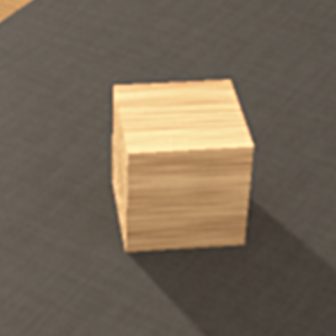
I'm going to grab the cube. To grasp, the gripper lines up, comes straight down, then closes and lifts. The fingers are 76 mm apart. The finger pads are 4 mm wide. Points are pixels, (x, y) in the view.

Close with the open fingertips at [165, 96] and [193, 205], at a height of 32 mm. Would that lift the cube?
Yes
